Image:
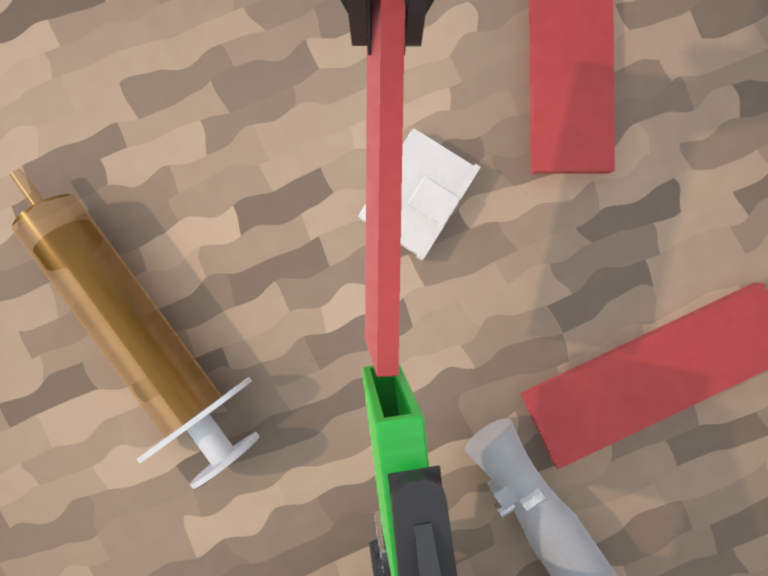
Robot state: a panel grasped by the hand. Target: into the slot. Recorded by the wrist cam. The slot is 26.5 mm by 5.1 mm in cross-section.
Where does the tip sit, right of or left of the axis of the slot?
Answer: Left
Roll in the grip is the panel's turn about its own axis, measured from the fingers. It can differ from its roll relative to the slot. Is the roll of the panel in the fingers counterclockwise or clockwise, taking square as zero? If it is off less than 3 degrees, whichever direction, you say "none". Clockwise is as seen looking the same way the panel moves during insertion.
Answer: Counterclockwise
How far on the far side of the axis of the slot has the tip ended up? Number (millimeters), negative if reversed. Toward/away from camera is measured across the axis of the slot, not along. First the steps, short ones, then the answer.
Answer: Tip at [380, 356], slot at [388, 388]
Gap along the axis ≈ 2.1 mm
Pushed straight in, it lands at [381, 365]
Its miss has a component of 23.2 px away from the camera
Scale that way ≈ 1.71 px/mm
Offset = 23.2 / 1.71 = 13.6 mm
Final answer: +13.6
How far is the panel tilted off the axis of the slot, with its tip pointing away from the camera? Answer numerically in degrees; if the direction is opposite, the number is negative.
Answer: -1
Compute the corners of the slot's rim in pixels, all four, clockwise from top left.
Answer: [369, 367], [392, 364], [412, 413], [384, 417]
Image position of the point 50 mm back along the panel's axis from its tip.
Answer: [382, 124]
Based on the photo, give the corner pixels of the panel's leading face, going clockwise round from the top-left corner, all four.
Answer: [364, 340], [382, 340], [398, 376], [377, 376]
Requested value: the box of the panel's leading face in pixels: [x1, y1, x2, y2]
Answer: [364, 340, 398, 376]
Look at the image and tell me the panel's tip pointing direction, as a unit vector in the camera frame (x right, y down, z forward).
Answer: [-0.01, 0.98, 0.17]
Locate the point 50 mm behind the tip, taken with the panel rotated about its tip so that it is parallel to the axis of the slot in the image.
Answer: [352, 125]
